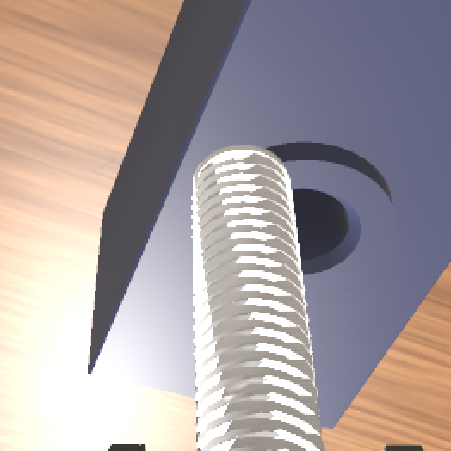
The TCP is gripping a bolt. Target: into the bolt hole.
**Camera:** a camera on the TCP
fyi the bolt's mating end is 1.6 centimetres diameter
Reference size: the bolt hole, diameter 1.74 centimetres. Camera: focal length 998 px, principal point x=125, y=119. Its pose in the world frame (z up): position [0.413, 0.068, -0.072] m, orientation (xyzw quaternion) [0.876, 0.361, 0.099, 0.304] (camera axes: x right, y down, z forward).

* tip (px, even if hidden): x=240, y=179
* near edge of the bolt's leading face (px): x=236, y=145
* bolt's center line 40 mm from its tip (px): x=254, y=379
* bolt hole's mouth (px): x=300, y=233
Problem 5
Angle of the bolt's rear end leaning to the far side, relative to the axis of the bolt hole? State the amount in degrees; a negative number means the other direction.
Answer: 0
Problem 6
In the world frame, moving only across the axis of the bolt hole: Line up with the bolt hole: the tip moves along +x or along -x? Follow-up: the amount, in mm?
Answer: +x, 19.6 mm
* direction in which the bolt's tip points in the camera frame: [0.05, -0.60, 0.80]
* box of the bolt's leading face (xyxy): [196, 144, 285, 212]
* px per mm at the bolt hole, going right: 5.8
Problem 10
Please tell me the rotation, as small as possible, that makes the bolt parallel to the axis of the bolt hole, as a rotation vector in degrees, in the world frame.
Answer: [0, 0, 0]
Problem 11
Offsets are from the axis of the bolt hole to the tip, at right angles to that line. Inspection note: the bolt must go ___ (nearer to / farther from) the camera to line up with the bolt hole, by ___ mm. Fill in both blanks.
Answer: Farther from, 17.8 mm
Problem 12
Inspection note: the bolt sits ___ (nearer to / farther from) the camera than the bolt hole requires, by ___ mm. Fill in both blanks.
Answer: Nearer to, 17.8 mm
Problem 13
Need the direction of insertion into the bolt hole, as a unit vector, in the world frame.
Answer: [0.00, 0.00, -1.00]
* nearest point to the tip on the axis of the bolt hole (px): x=302, y=252
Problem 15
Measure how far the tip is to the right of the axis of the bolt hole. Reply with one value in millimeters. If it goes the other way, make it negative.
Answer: -9.0
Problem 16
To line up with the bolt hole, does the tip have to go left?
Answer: no
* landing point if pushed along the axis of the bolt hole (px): x=239, y=160
